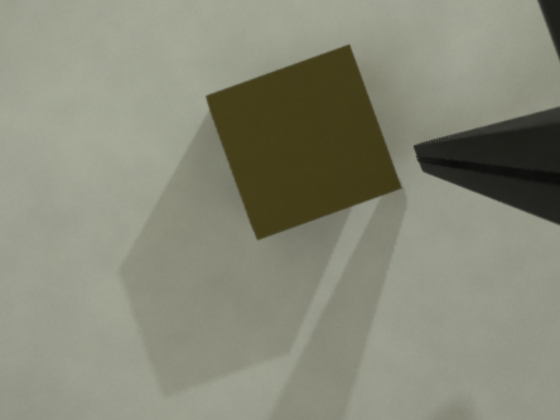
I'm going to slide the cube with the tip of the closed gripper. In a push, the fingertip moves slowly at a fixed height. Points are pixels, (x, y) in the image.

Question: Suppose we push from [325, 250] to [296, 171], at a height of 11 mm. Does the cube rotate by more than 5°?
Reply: No
